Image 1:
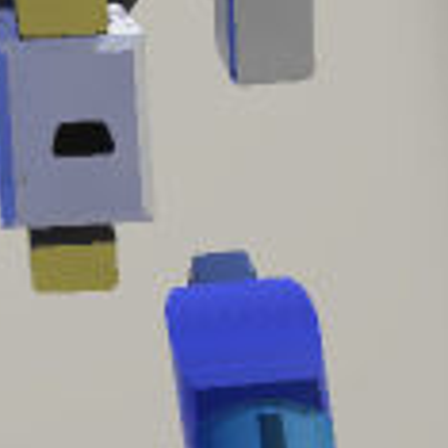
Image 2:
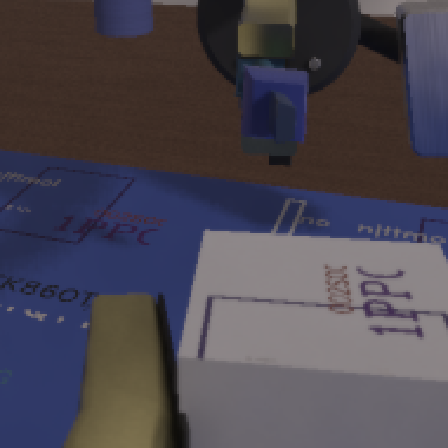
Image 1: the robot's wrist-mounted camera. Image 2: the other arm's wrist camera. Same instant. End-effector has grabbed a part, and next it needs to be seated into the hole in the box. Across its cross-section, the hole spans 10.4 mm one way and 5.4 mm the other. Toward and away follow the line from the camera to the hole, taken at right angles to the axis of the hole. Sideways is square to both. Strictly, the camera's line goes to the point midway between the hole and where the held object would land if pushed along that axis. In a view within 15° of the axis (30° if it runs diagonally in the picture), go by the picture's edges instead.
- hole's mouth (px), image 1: (82, 138)
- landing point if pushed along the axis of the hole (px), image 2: (288, 230)

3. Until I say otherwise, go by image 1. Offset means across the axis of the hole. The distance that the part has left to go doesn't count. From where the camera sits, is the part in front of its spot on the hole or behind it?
behind

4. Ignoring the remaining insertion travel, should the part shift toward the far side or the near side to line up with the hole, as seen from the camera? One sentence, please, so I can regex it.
It should shift toward the near side.
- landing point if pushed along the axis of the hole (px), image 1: (152, 155)
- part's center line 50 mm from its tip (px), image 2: (267, 92)

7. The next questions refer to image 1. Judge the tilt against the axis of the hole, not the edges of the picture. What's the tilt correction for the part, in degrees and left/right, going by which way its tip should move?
7° left

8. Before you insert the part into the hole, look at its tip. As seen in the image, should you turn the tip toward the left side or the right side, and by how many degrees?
The left side, 7 degrees
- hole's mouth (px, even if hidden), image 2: (314, 311)
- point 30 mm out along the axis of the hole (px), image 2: (308, 234)
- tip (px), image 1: (221, 266)
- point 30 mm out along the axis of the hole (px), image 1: (102, 183)

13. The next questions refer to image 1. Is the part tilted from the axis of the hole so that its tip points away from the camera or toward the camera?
toward
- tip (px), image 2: (285, 123)

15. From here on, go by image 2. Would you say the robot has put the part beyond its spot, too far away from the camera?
No
